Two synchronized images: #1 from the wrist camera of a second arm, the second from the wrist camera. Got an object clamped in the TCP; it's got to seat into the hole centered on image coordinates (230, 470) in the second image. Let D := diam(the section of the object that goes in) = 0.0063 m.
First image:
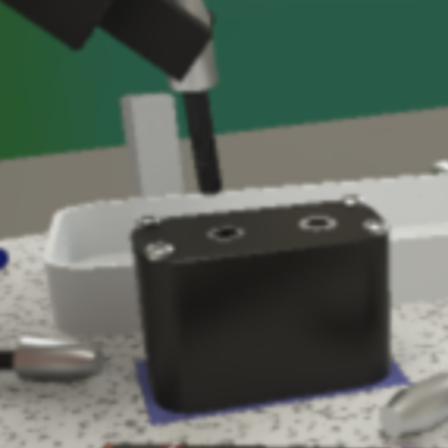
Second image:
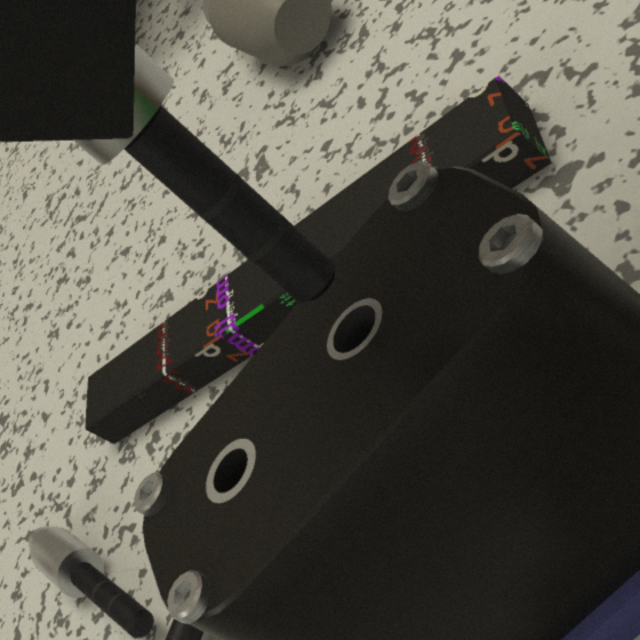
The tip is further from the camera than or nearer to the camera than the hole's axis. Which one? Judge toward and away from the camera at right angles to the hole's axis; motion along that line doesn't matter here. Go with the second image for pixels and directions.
Nearer
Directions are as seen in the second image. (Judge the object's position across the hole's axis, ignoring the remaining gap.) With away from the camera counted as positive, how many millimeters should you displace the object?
9.6 mm
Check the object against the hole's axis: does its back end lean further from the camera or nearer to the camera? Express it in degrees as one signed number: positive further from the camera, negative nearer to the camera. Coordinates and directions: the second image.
6
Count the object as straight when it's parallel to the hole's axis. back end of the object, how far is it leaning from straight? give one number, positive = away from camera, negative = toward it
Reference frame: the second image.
+6°
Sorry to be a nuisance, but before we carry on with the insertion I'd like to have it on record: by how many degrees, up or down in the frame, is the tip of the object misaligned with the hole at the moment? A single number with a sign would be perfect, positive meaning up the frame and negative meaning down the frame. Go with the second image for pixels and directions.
-6°
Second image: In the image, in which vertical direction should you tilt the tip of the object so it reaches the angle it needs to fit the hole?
Up
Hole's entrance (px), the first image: (318, 223)
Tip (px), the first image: (211, 192)
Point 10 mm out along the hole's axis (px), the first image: (316, 188)
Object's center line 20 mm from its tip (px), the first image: (199, 120)
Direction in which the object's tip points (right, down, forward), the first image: [0.03, 0.82, 0.57]
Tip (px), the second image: (320, 286)
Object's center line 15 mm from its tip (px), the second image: (231, 207)
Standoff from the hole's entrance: 10.2 mm
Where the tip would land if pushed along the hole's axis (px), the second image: (378, 328)
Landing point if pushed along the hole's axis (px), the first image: (214, 229)
